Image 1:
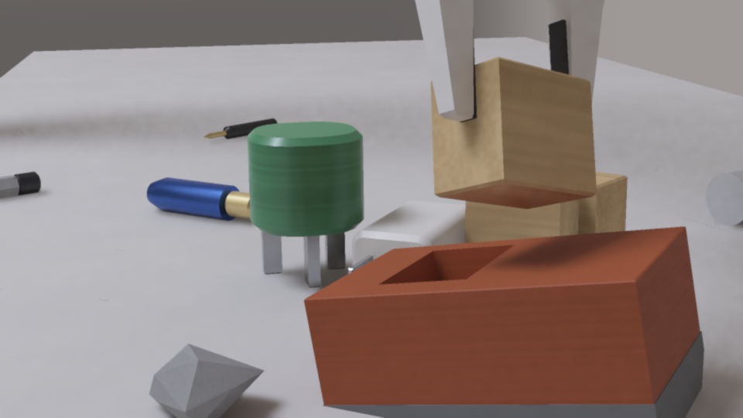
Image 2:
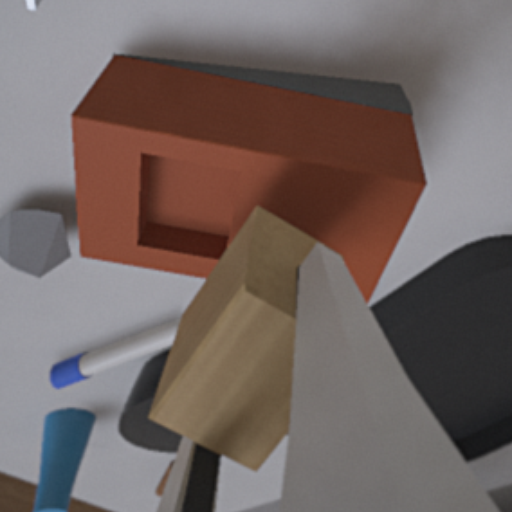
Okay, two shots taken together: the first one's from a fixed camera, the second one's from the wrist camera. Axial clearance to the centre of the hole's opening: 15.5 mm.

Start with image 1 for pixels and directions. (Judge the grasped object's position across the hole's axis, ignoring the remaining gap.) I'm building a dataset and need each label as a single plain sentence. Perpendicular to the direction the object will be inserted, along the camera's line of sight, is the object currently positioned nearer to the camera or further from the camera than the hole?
It is positioned nearer to the camera.
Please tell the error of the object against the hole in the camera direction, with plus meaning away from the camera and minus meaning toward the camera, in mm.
-9.6 mm
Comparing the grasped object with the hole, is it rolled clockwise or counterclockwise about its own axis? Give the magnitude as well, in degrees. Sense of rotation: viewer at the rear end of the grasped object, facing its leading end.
Clockwise, 20.7 degrees
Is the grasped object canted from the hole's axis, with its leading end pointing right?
No
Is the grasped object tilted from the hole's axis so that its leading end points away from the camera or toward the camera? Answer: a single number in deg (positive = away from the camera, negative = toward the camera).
-19.1
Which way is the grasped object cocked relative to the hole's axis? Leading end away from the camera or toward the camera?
Toward
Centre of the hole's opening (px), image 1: (448, 264)
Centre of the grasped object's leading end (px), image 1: (516, 197)
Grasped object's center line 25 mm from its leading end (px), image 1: (511, 95)
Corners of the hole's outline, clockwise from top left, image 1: (377, 284), (433, 250), (515, 244), (466, 279)
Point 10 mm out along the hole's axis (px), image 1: (442, 225)
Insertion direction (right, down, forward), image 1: [0.18, 0.97, 0.15]
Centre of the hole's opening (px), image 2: (185, 211)
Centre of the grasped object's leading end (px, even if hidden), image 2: (261, 283)
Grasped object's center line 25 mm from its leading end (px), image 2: (252, 367)
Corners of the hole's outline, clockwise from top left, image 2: (140, 152), (241, 171), (224, 261), (137, 245)
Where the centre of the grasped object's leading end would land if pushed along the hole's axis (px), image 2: (268, 230)
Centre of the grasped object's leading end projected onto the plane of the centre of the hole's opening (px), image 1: (526, 260)
